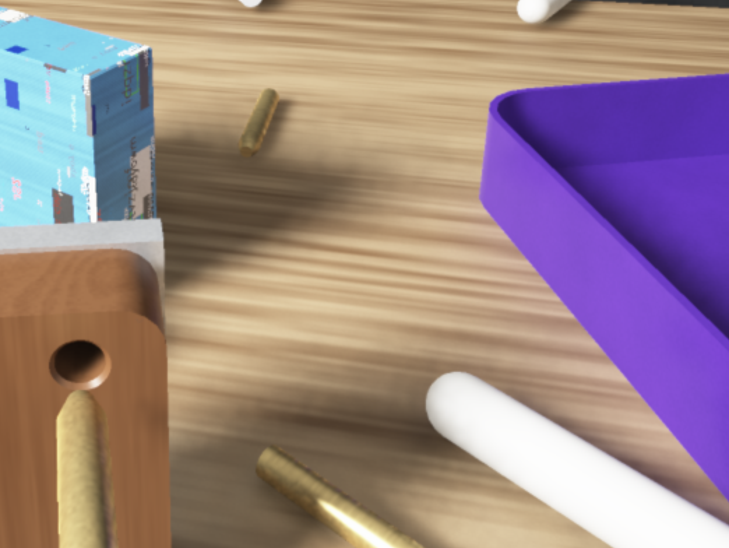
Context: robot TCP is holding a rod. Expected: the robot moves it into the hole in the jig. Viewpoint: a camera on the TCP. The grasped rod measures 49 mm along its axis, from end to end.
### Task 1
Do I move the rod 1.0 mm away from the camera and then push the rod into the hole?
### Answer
No. That move goes the wrong way. Move the rod 1.0 mm toward the camera. Then slide it straight in.
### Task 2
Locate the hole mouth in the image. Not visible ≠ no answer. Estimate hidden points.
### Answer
x=80, y=365
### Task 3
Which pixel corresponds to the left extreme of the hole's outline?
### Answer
x=53, y=365
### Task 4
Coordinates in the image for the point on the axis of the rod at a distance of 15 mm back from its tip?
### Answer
x=84, y=471
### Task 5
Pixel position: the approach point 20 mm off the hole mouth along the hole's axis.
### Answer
x=80, y=453
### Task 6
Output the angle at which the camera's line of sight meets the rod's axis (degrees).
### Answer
41°
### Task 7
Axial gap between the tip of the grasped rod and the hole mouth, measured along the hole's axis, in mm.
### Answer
7.3 mm
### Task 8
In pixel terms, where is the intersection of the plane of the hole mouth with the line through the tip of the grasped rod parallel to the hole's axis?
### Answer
x=80, y=370
